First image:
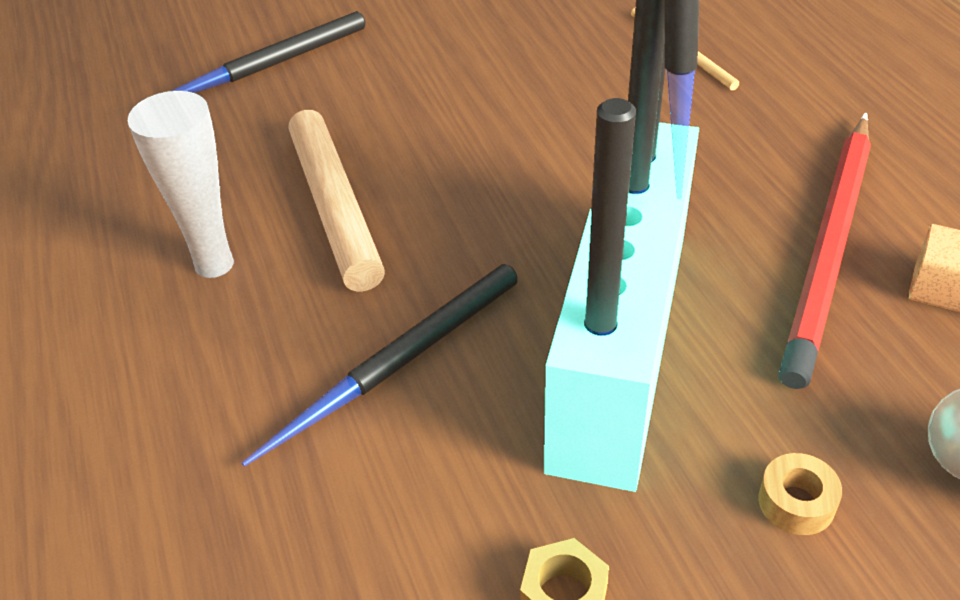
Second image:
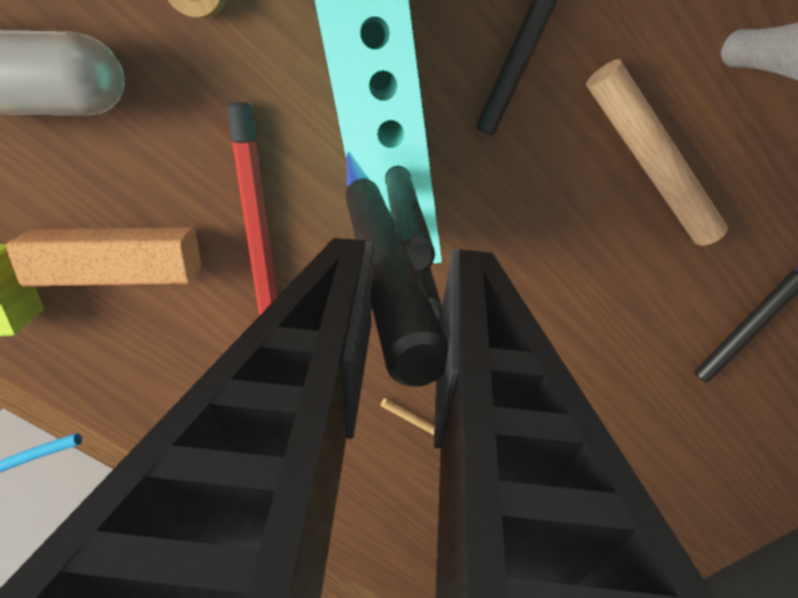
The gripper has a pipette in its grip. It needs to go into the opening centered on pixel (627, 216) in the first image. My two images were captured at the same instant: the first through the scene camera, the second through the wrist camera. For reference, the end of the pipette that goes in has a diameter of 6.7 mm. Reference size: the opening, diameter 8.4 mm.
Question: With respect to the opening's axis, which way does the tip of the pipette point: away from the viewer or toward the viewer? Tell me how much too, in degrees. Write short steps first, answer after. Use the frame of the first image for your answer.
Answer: Tip at (679, 198)
50 mm back along its center line: (681, 26)
If it were straight, that would be at (701, 33)
The difference has a component of 7.1 px away from the viewer
At about 2.26 px/mm, that's 7.1 / 2.26 = 3.1 mm
Its back end leans asin(3.1 / 50) = 4° that way, so its tip points toward the viewer
=> 4 degrees toward
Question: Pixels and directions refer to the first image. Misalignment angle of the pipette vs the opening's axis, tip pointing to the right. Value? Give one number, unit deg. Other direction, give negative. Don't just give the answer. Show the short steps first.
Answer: Tip at (679, 198)
50 mm back along its center line: (681, 26)
If it were straight, that would be at (701, 33)
The difference has a component of 20.6 px to the left
At about 4.33 px/mm, that's 20.6 / 4.33 = 4.8 mm
Its back end leans asin(4.8 / 50) = 6° that way, so its tip points to the right
=> 6
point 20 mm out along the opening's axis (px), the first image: (632, 158)
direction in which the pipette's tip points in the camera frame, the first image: [0.12, 0.75, 0.65]
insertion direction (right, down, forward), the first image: [0.04, 0.70, 0.72]
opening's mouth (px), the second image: (390, 134)
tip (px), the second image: (348, 153)
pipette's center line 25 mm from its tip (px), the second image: (356, 177)
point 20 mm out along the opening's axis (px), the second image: (394, 146)
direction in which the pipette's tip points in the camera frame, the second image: [-0.16, -0.48, 0.87]
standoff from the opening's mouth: 6.9 mm
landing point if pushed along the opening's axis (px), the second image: (349, 149)
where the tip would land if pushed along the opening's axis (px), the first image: (676, 217)
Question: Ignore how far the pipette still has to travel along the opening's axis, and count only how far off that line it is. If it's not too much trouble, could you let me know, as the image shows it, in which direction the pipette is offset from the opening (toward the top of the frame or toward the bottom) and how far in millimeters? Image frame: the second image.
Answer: Toward the bottom of the frame, 4.4 mm
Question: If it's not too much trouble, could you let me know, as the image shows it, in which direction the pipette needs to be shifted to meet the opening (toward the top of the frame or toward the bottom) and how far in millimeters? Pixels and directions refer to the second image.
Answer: Toward the top of the frame, 4.4 mm
